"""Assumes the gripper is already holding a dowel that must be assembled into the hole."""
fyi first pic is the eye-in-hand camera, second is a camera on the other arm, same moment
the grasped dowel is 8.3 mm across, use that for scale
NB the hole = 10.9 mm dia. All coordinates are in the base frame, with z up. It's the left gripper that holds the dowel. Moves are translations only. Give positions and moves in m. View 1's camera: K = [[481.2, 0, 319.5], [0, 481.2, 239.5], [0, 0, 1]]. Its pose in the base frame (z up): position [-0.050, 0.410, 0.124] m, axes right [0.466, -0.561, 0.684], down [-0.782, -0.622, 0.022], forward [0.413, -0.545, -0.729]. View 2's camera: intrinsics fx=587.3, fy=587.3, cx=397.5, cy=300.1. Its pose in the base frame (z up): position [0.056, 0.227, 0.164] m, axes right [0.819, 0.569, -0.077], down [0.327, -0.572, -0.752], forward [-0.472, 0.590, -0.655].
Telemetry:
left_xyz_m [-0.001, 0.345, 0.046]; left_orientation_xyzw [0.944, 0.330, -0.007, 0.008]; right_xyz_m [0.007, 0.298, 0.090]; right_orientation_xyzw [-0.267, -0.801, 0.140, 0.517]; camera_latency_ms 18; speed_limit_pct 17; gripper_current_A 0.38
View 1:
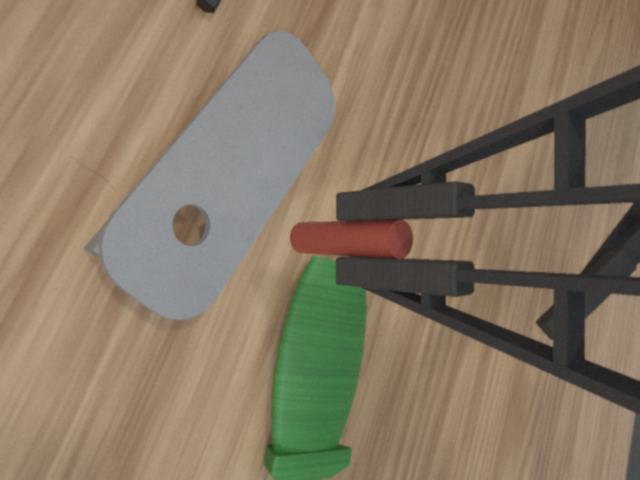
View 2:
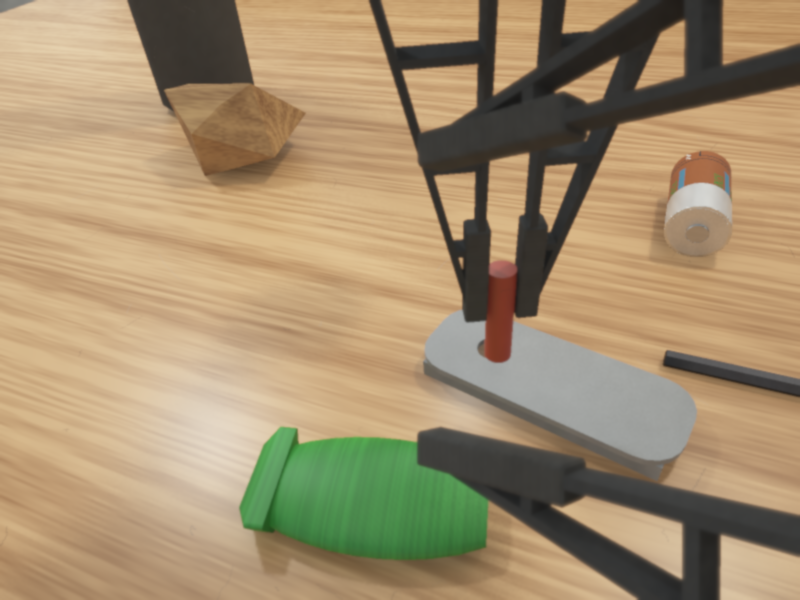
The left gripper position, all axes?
[-0.001, 0.345, 0.046]
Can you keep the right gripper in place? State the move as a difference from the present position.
[0.000, 0.000, 0.000]
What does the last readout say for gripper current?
0.38 A
